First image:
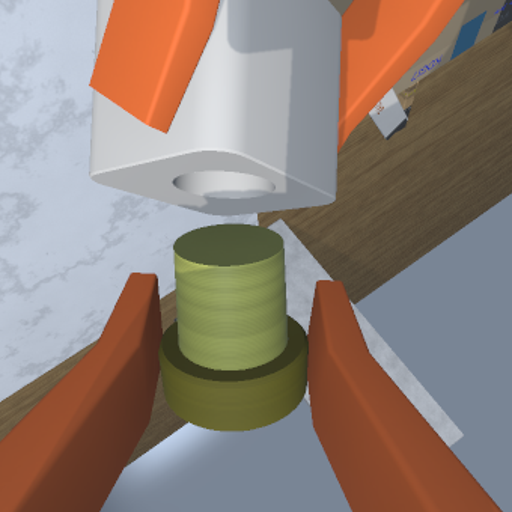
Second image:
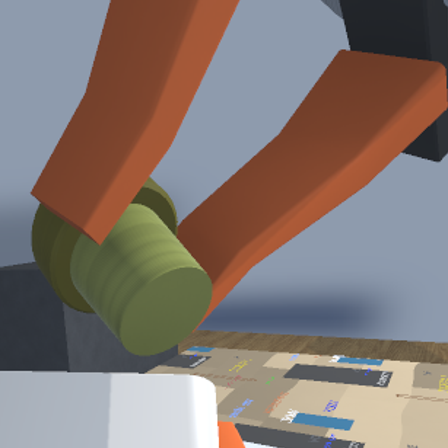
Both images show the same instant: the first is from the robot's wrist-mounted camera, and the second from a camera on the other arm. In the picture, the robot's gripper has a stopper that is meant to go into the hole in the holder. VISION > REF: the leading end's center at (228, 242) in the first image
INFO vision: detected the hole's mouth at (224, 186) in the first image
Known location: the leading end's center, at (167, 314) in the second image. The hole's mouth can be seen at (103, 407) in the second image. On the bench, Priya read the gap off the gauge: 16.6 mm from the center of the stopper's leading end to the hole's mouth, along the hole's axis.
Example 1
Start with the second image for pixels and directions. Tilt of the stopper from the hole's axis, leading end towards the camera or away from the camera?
Towards

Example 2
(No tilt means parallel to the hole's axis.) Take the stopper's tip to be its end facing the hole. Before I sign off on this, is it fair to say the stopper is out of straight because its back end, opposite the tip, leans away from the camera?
Yes

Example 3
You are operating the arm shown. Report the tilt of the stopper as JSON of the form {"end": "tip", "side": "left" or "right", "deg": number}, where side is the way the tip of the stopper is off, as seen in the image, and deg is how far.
{"end": "tip", "side": "right", "deg": 28}

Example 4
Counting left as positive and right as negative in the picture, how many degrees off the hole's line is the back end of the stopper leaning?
28°

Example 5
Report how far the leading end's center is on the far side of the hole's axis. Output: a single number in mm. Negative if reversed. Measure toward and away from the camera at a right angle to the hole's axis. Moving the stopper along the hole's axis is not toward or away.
-11.6

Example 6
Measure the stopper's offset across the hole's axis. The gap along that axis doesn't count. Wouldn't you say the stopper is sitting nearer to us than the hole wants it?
Yes
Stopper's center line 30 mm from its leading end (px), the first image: (234, 360)
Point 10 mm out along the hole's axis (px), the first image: (222, 226)
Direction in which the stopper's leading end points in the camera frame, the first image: [-0.02, -0.87, -0.49]
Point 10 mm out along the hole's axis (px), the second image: (103, 368)
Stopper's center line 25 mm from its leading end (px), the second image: (114, 252)
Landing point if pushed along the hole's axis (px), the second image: (169, 384)
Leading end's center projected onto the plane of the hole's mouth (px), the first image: (231, 163)

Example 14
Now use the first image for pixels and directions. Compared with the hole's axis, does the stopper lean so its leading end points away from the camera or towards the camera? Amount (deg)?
Towards, 31 degrees

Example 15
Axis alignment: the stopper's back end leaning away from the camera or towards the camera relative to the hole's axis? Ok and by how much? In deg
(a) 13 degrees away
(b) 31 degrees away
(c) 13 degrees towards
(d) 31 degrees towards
b
